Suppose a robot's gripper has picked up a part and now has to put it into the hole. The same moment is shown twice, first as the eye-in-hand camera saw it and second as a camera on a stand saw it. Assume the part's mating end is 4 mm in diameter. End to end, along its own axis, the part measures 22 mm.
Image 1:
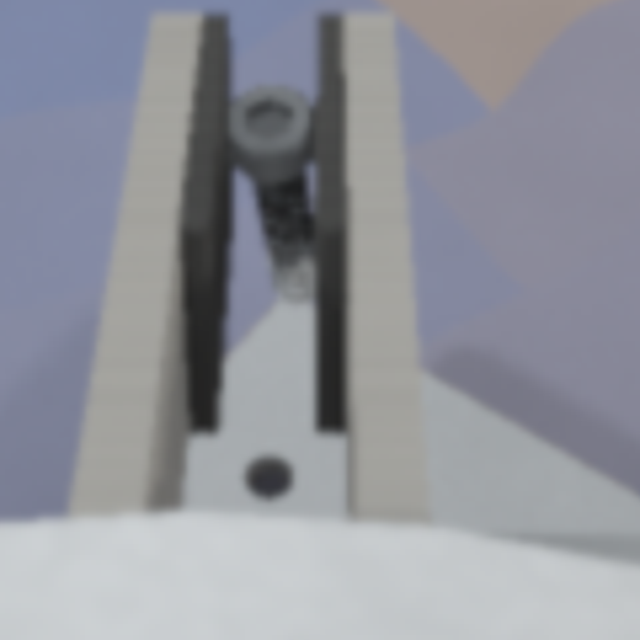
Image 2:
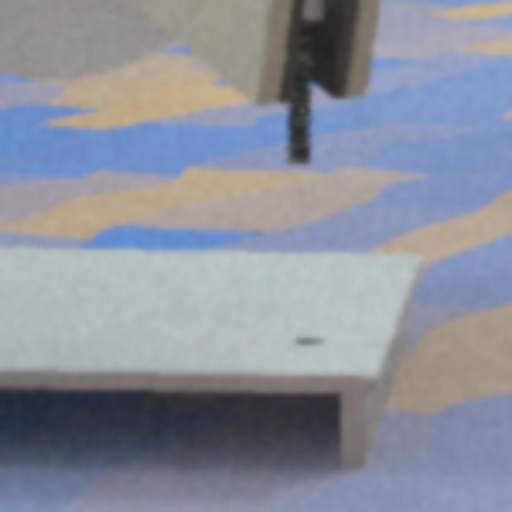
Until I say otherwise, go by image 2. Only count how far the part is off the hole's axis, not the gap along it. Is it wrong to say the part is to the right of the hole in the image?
Yes
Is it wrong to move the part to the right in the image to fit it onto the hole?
No
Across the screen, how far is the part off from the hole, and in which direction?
1.1 mm to the left
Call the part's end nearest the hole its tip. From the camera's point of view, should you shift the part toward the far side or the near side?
The far side
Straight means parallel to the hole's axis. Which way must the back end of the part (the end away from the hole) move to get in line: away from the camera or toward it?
Toward it
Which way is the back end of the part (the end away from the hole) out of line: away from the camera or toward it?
Away from the camera
